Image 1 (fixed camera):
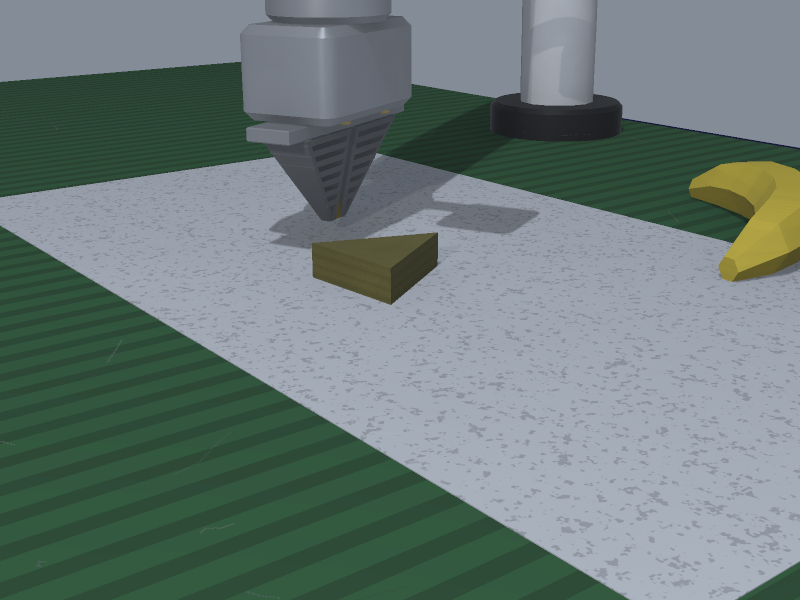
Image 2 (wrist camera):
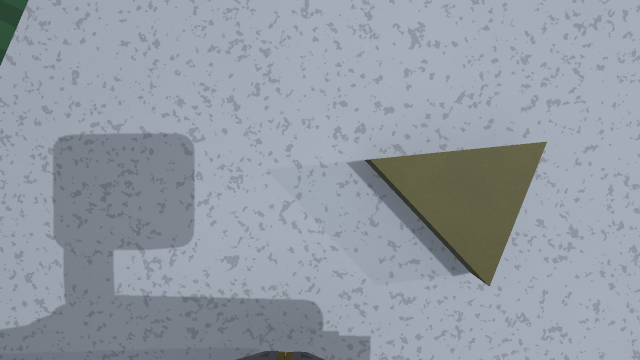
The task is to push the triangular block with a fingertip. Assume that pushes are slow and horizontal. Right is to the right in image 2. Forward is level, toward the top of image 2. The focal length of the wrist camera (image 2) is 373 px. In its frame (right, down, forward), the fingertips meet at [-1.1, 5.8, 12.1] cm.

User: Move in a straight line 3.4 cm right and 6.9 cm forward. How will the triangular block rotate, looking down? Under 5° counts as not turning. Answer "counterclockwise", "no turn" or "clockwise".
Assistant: clockwise
